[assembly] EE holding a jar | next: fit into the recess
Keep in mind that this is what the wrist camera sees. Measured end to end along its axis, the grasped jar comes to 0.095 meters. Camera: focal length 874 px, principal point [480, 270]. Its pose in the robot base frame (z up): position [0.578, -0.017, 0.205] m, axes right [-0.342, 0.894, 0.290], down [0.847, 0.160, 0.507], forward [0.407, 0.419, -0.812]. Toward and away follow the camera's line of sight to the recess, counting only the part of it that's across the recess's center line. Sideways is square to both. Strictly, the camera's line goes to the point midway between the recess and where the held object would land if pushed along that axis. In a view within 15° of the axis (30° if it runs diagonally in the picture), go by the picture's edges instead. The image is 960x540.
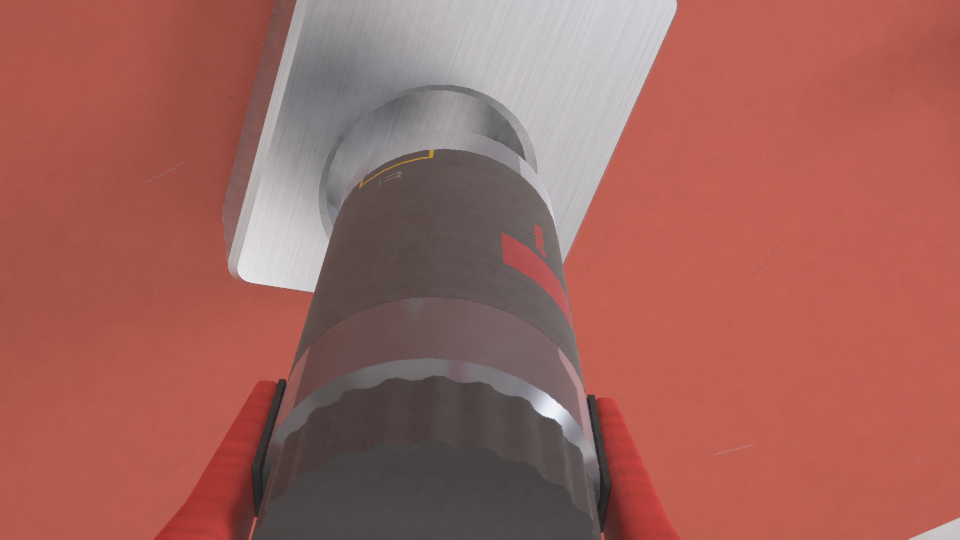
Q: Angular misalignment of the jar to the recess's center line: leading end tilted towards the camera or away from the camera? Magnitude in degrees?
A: away, 9 degrees
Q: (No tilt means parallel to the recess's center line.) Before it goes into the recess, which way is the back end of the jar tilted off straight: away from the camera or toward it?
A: The back end is tilted 9° toward the camera.
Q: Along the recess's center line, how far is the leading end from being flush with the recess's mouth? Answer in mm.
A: 13.7 mm
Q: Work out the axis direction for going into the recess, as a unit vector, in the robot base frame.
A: [0.00, 0.00, -1.00]
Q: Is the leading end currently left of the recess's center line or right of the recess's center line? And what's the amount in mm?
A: left, 0.7 mm
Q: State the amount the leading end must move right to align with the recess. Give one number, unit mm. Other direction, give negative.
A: 0.7
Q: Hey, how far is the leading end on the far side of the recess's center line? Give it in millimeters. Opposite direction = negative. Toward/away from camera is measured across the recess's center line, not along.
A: 1.4
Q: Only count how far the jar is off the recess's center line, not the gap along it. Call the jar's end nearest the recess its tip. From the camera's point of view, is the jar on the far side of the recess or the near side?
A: The far side
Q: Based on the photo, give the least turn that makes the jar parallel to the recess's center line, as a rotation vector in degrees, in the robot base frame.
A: [-16, -4, 0]
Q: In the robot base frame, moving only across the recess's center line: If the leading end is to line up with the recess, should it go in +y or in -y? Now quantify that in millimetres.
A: -y, 0.5 mm
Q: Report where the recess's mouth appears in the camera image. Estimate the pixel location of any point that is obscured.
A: [431, 193]
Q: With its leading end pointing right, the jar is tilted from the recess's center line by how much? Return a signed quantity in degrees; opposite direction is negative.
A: 14
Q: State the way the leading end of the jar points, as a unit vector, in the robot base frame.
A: [-0.07, 0.28, -0.96]
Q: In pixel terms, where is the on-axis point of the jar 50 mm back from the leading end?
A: [439, 361]
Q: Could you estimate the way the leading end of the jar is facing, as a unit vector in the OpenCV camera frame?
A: [-0.01, -0.50, 0.86]
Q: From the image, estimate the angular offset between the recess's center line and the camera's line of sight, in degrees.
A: 30 degrees
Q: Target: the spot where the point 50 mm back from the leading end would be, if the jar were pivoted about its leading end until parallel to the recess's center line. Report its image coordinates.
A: [521, 361]
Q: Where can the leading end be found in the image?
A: [446, 226]
